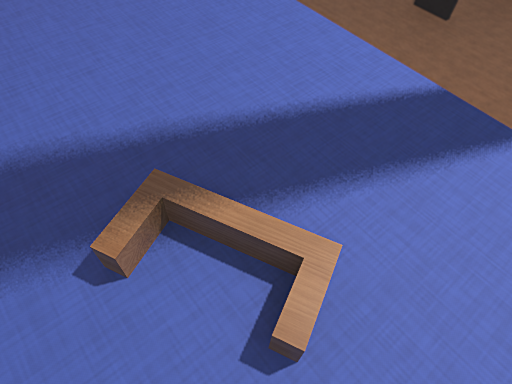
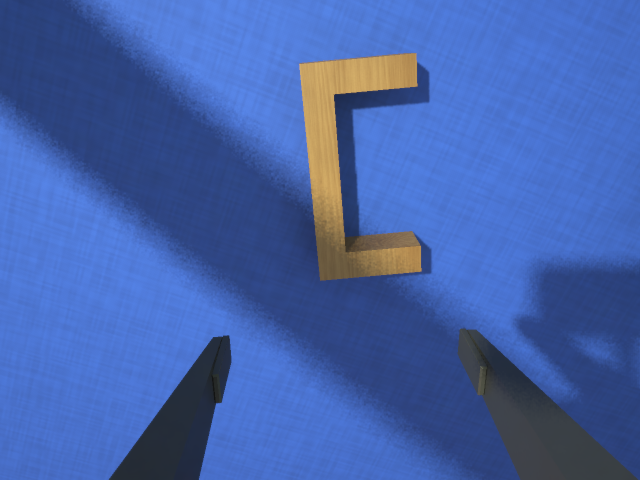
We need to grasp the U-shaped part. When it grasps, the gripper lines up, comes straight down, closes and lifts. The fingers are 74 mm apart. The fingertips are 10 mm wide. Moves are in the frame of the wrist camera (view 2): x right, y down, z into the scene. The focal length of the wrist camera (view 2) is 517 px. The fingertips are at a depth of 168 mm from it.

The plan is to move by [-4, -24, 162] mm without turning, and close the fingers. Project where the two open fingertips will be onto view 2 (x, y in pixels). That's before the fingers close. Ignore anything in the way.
[268, 256] and [384, 253]

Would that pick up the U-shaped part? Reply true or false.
false

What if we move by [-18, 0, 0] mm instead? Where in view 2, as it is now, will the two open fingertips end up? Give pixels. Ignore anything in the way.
[175, 347] and [403, 341]

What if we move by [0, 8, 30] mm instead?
[243, 351] and [436, 345]

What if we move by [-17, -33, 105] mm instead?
[233, 243] and [373, 240]

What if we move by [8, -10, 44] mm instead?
[269, 301] and [449, 296]

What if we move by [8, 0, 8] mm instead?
[258, 342] and [474, 336]

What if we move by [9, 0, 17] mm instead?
[264, 337] and [471, 332]

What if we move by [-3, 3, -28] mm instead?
[202, 381] and [474, 373]

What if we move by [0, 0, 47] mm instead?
[250, 324] and [427, 319]
